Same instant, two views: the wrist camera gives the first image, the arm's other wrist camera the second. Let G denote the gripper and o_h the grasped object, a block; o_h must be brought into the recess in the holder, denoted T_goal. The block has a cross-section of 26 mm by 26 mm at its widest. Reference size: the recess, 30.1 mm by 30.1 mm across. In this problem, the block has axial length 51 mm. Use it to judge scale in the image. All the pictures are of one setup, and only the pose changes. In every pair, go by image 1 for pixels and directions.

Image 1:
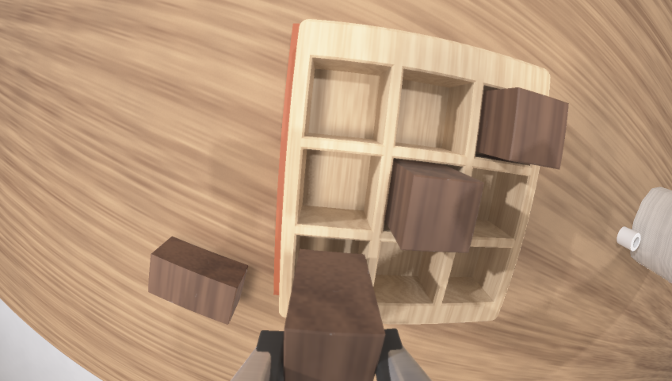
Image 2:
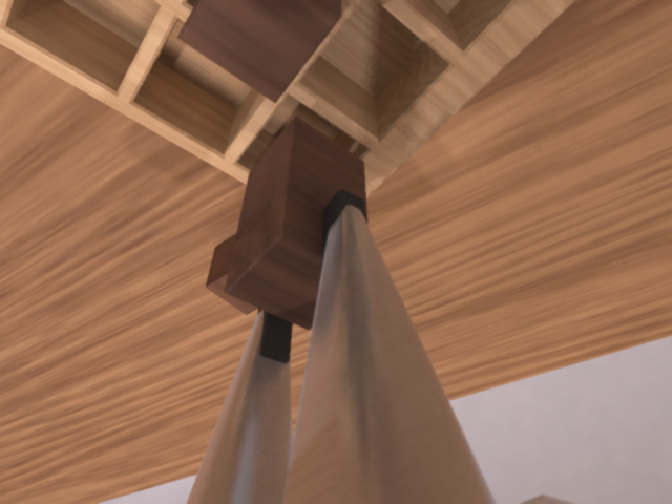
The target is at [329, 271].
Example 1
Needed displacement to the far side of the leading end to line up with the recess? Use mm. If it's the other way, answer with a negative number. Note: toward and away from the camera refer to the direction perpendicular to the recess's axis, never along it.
-2.0
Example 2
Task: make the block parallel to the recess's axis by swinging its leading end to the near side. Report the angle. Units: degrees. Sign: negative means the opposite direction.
0
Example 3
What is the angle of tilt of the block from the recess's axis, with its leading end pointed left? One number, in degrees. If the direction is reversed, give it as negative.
0
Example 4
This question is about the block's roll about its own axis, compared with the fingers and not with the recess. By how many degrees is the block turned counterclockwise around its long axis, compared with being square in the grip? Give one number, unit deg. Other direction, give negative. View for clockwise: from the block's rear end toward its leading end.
-6
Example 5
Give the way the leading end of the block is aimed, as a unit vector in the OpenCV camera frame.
[-0.03, -0.23, 0.97]

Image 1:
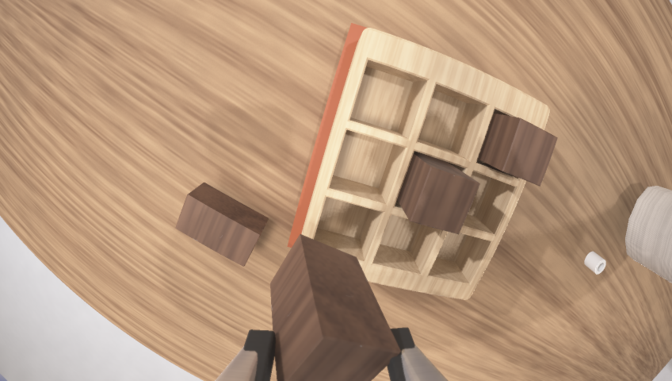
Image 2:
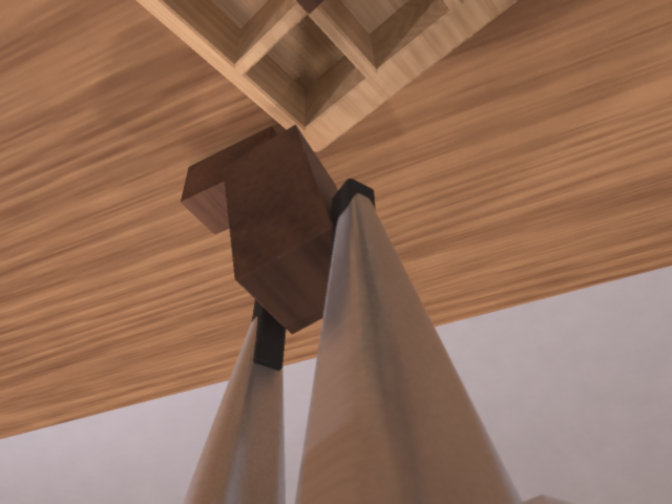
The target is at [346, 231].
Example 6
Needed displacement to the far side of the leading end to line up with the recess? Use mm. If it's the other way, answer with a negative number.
0.7
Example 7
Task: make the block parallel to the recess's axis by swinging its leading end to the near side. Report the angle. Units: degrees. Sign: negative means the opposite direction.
-5
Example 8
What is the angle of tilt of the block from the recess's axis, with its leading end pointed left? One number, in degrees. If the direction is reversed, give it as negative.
11
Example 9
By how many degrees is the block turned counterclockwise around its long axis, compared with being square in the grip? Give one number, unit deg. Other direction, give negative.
-31
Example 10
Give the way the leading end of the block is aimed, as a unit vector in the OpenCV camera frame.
[-0.20, -0.37, 0.90]

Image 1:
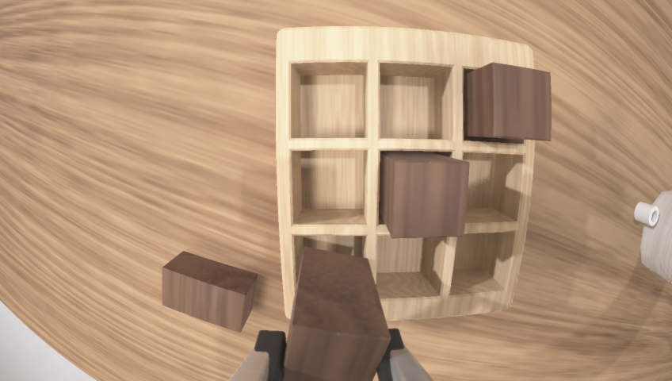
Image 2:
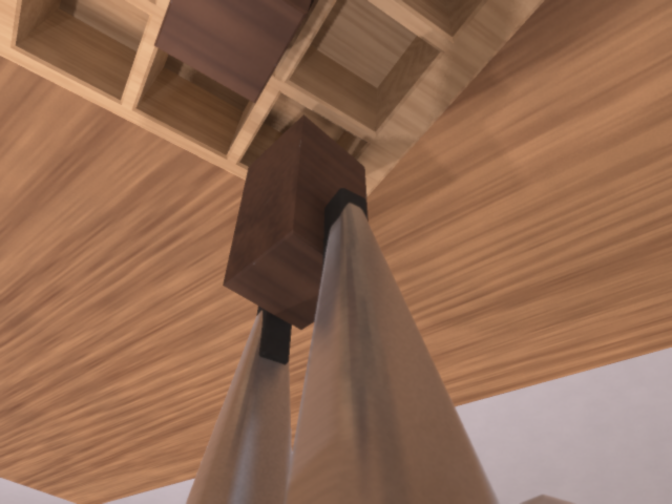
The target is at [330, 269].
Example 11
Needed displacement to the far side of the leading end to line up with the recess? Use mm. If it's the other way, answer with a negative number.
-2.7
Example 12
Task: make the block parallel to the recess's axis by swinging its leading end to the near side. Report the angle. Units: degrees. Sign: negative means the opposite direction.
-3
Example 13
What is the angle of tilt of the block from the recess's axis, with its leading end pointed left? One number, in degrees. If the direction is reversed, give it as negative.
3
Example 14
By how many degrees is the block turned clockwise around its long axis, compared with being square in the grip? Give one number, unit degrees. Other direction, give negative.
13
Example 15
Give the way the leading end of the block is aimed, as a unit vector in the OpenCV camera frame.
[-0.03, -0.23, 0.97]

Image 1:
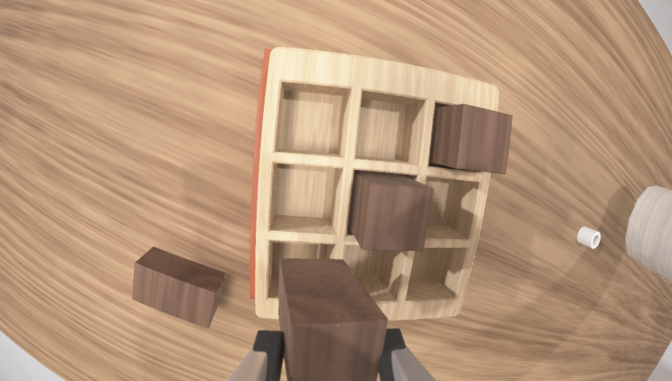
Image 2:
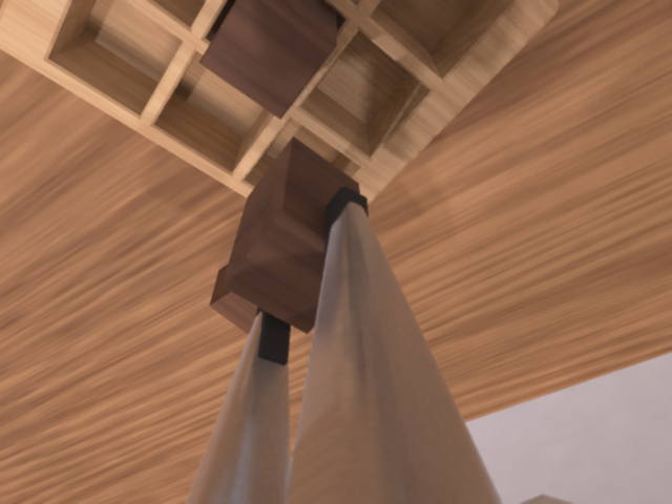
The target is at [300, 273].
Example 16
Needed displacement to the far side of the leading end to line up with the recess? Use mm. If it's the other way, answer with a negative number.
0.8
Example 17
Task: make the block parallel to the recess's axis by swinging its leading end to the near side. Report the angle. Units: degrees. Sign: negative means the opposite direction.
3
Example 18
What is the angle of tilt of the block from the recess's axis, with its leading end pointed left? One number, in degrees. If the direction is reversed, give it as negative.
6
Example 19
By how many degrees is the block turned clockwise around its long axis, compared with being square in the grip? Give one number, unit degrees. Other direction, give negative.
5
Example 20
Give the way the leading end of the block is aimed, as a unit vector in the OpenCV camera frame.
[-0.23, -0.13, 0.97]
